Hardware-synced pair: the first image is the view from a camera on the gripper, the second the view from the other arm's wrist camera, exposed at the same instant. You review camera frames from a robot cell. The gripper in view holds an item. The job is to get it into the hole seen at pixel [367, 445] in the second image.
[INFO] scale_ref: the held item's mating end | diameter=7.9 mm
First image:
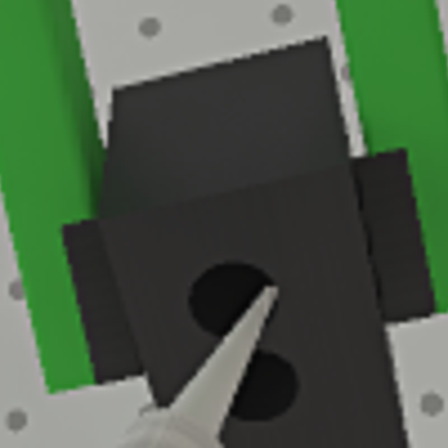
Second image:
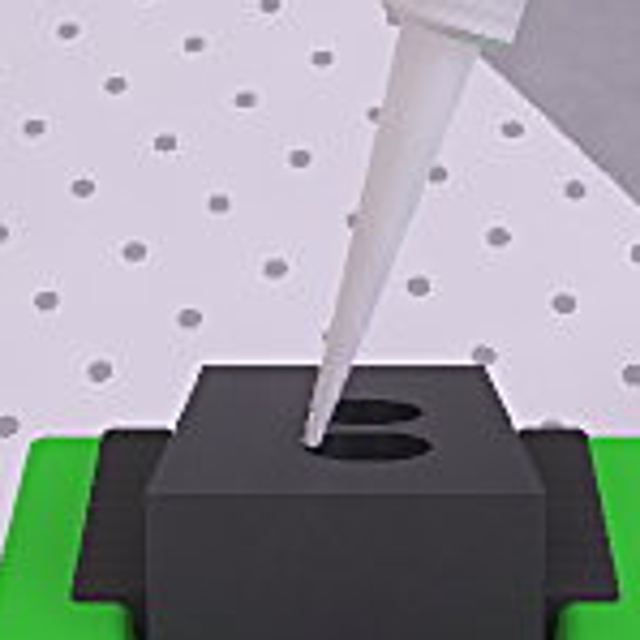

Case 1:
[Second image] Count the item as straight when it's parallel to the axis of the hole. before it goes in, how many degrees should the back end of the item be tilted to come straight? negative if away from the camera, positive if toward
-5°

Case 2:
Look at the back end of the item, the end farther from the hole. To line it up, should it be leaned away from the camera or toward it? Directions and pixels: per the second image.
Away

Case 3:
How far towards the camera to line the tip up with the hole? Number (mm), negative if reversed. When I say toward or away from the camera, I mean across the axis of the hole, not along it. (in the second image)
-0.6

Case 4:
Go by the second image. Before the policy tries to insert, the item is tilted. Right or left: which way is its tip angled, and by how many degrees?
Left, 17 degrees

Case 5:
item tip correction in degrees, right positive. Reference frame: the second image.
17

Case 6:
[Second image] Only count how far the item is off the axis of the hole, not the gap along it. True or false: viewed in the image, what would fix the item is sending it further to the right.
True

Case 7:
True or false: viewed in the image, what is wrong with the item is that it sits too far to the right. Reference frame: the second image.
False
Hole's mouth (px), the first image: (233, 301)
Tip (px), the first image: (270, 291)
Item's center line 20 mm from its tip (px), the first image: (230, 360)
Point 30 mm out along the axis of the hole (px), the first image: (236, 418)
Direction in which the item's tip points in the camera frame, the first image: [0.36, -0.54, 0.76]
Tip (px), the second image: (311, 443)
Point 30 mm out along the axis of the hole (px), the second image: (368, 143)
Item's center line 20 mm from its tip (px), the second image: (371, 255)
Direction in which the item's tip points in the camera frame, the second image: [-0.29, 0.92, 0.26]
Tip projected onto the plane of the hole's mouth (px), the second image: (311, 447)
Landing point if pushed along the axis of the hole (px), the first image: (270, 289)
